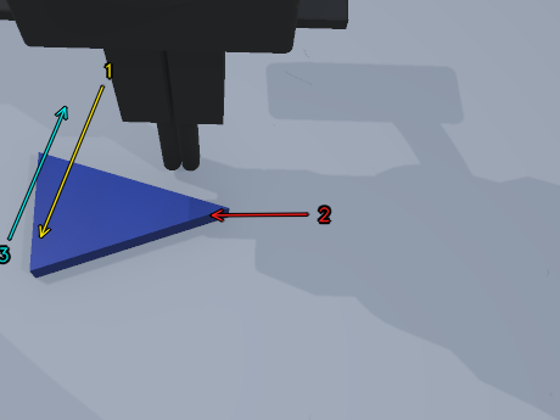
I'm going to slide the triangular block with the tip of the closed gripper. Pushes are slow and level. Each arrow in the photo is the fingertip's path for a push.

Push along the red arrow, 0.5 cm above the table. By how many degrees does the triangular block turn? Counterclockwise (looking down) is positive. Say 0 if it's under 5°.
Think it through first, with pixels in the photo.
The push goes from (307, 214) to (212, 215).
In the photo, it goes mostly left.
The center of mass is at (101, 213).
The push's line passes through the center of mass.
Pushing left, through the center of mass, slides it with almost no turn.
Answer: 0
